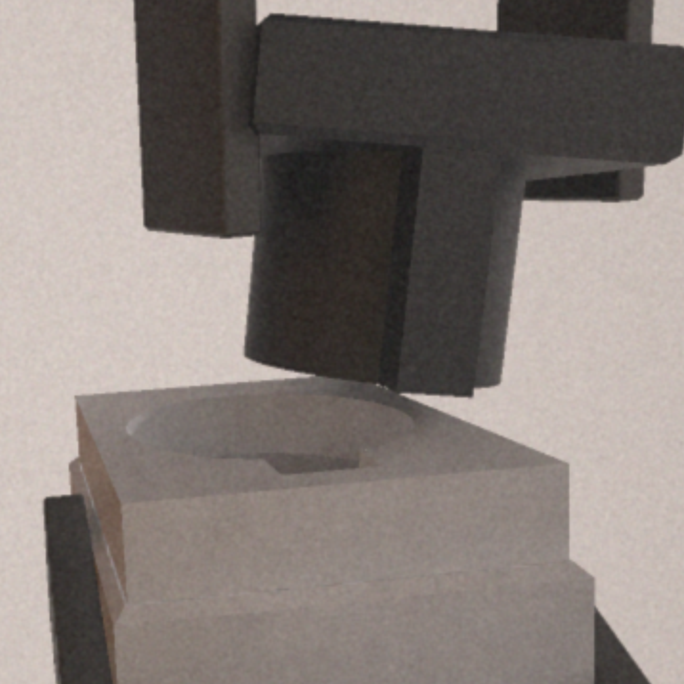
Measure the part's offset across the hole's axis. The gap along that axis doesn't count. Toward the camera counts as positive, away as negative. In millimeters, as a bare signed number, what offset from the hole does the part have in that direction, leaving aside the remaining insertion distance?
-13

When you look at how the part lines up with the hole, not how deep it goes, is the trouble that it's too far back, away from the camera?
Yes

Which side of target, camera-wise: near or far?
Far.

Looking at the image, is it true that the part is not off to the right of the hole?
No

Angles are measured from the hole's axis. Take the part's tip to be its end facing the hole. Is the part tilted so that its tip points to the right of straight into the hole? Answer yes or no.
no

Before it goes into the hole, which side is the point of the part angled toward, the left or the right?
It's angled toward the left.

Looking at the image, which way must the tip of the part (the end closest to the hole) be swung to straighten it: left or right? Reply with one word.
right

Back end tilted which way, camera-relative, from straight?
Away from the camera.
